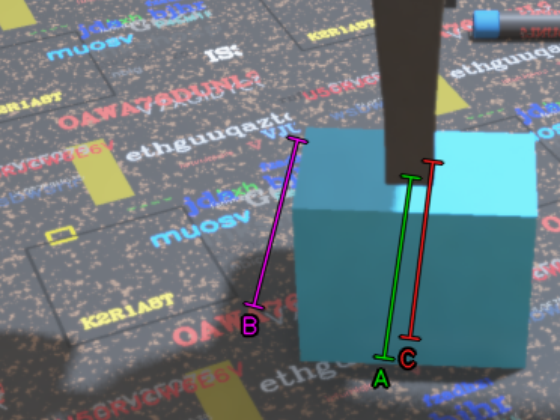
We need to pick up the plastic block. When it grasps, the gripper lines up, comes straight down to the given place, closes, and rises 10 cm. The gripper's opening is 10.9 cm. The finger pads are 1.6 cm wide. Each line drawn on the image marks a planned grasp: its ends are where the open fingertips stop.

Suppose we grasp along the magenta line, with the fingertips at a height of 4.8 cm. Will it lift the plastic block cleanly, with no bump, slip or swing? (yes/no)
no
